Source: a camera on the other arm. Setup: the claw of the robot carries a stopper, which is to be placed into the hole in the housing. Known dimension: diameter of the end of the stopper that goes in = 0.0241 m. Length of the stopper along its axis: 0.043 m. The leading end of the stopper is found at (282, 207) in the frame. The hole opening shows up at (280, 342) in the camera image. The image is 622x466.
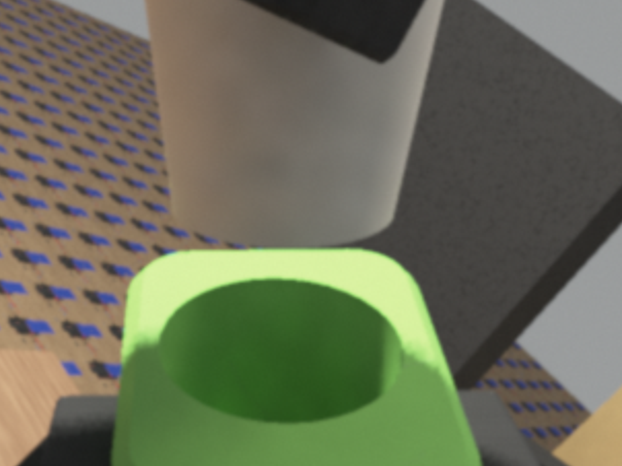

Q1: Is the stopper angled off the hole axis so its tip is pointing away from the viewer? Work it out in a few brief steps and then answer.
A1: If it were straight, the stopper would be seen about 63° from end-on
It's seen about 72° from end-on
Its back end leans 72 - 63 = 9° away from the viewer, so its tip points toward the viewer
=> No
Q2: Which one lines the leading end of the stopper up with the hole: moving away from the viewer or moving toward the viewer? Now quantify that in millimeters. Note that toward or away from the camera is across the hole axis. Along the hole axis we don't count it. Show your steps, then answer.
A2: Tip at (282, 207), hole at (280, 342)
Gap along the axis ≈ 13.3 mm
Pushed straight in, it lands at (273, 330)
Its miss has a component of 11.5 px away from the viewer
Scale that way ≈ 5.8 px/mm
Offset = 11.5 / 5.8 = 2.0 mm
=> Toward, 2.0 mm
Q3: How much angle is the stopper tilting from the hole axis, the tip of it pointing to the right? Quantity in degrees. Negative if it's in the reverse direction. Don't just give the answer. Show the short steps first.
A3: Tip at (282, 207)
10 mm back along its center line: (287, 86)
If it were straight, that would be at (289, 91)
The difference has a component of 2.3 px to the left
At about 12.23 px/mm, that's 2.3 / 12.23 = 0.2 mm
Its back end leans asin(0.2 / 10) = 1° that way, so its tip points to the right
=> 1
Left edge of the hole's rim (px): (159, 335)
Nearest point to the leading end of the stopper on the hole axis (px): (289, 218)
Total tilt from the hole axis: 8°
